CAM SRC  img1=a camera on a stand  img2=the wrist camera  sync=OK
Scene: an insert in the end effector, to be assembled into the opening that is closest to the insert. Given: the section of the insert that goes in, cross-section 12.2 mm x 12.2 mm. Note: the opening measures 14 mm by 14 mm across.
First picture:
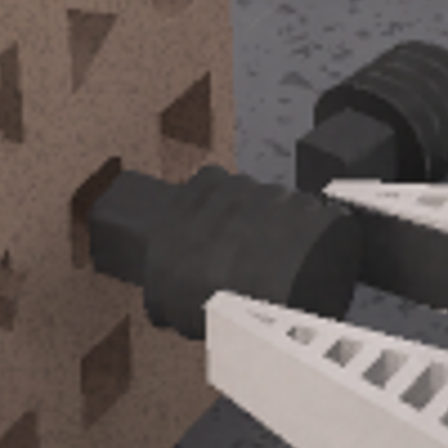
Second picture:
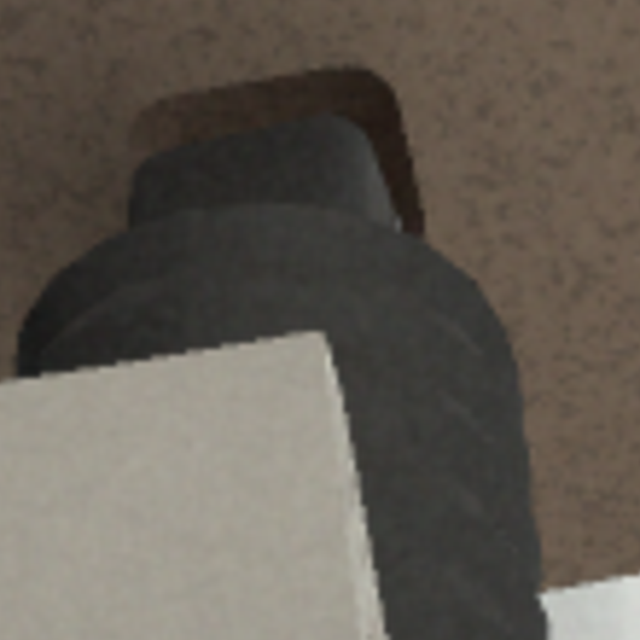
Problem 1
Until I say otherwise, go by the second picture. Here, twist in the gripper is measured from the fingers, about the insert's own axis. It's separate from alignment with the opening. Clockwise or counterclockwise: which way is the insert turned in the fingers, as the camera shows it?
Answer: counterclockwise
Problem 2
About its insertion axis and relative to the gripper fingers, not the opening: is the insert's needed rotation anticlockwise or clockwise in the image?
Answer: clockwise
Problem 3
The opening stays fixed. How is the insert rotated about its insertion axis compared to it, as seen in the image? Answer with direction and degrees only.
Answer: counterclockwise 5 degrees
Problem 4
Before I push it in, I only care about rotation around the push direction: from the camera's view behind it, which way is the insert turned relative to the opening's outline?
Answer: Counterclockwise
